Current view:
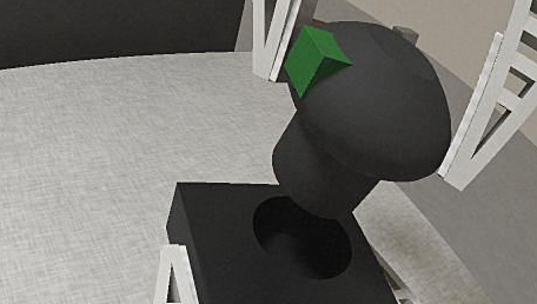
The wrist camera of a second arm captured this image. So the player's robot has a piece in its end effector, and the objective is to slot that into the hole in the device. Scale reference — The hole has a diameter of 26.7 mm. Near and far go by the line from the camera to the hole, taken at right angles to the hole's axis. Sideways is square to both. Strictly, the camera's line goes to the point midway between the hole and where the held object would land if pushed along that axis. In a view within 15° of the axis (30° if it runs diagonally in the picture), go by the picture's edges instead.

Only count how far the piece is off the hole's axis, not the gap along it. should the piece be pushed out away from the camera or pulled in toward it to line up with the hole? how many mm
pulled in toward the camera, 4.4 mm
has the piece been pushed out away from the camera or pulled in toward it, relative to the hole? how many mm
pushed out away from the camera, 4.4 mm
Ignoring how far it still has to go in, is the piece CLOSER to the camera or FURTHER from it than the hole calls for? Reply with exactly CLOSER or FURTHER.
FURTHER
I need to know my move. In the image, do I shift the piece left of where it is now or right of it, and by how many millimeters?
Right of it, 3.8 mm
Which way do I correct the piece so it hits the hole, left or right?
right
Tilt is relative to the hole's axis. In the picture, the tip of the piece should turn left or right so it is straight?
right
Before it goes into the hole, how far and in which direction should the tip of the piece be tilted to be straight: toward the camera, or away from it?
4° toward the camera
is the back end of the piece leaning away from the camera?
no
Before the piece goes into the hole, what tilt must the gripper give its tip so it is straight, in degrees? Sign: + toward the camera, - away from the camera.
+4°
